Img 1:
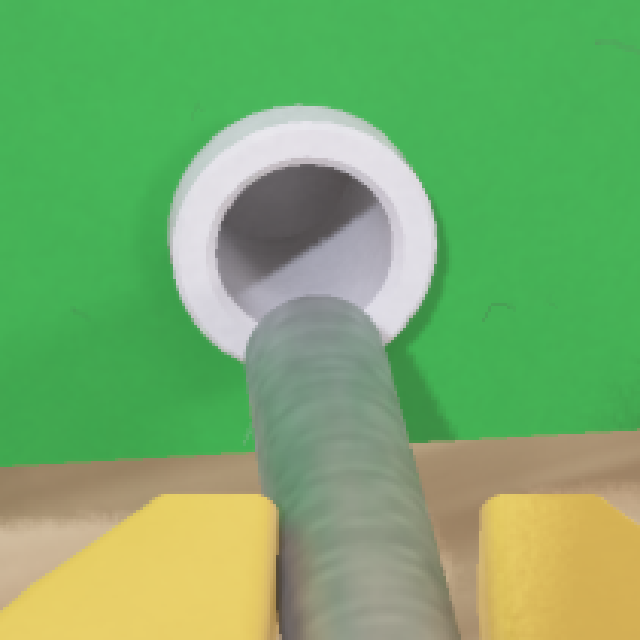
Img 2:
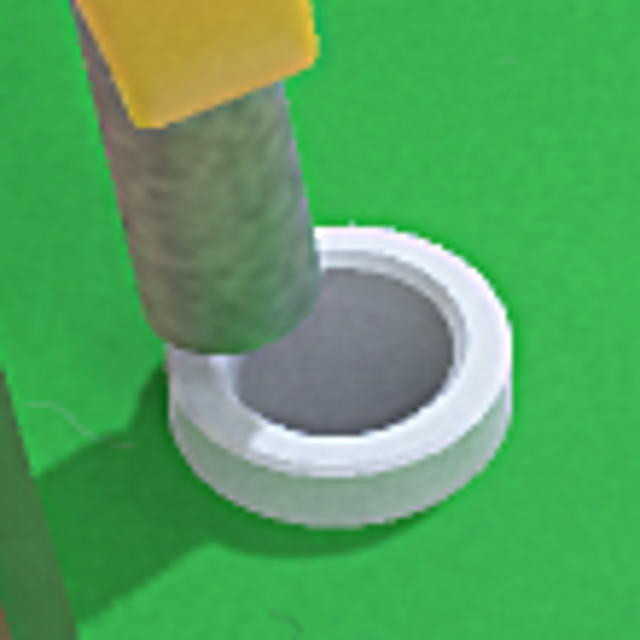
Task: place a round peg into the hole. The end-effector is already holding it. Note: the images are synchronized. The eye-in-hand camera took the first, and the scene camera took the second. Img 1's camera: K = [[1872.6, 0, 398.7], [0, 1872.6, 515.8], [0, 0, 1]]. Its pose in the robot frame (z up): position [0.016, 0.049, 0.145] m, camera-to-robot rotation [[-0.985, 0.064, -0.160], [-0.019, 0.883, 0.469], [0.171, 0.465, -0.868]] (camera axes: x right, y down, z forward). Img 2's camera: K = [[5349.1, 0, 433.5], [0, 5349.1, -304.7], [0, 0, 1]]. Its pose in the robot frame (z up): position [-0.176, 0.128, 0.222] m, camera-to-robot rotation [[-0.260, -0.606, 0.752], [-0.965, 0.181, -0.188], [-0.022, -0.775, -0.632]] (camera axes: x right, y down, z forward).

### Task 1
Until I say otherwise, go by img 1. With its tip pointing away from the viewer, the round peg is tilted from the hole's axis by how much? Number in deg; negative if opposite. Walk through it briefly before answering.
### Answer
If it were straight, the round peg would be seen about 24° from end-on
It's seen about 30° from end-on
Its tail end leans 30 - 24 = 6° away from the viewer, so its tip points toward the viewer
=> -6
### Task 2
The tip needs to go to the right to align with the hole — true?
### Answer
Yes
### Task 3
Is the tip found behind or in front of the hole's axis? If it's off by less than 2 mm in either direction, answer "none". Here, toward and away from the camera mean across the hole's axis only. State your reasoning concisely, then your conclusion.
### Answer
Img 1: tip at (314, 358), hole at (306, 254)
Img 2: tip at (232, 289), hole at (338, 342)
Let g be the gap along the axis, d the offset away from img 1's camera, and s the offset to the right in img 1
s ≈ -1.7 mm
In img 1 it looks 6.2 mm out along the axis: 0.36 g + 0.93 d + 0.02 s = 6.2
In img 2 it looks 2.8 mm out along the axis: 0.69 g - 0.36 d - 0.62 s = 2.8
Solving: g = 5.0 mm, d = 4.8 mm
=> Behind
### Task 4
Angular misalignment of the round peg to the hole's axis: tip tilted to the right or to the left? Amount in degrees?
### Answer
Right, 4°
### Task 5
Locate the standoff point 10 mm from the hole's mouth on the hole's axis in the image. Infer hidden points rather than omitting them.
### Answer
(328, 313)
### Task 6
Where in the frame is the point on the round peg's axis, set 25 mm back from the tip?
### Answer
(361, 597)
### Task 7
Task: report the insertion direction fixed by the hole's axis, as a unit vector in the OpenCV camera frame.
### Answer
[-0.17, -0.47, 0.87]
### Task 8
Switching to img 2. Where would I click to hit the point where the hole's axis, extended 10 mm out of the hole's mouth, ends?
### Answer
(331, 194)
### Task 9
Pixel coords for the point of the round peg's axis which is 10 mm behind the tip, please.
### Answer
(198, 138)
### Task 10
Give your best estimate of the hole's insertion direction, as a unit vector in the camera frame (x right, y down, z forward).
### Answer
[0.02, 0.77, 0.63]
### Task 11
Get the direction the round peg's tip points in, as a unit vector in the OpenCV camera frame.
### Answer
[0.13, 0.77, 0.62]
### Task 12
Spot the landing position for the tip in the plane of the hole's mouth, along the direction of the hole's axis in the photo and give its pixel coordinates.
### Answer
(236, 361)
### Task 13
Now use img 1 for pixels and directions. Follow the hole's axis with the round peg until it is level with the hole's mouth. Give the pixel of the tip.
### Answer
(304, 328)
